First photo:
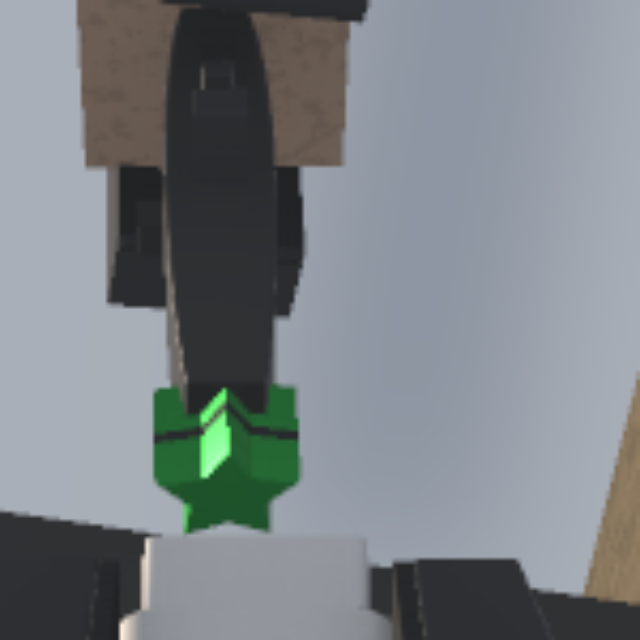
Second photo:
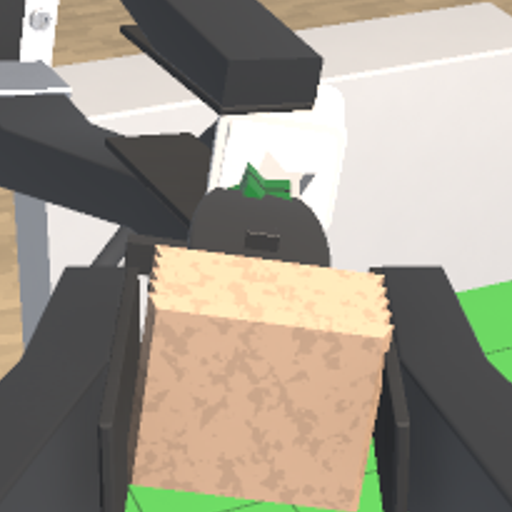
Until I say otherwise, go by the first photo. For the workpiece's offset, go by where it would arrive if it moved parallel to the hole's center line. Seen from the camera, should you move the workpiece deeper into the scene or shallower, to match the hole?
Deeper
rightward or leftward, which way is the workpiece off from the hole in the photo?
leftward
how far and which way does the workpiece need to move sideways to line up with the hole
2.1 mm right
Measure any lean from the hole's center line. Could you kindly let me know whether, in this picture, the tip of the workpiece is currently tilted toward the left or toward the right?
The tip is tilted toward the right.
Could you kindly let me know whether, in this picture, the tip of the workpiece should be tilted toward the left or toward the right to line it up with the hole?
The tip should be tilted toward the left.
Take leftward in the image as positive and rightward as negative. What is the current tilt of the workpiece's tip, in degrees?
-2°
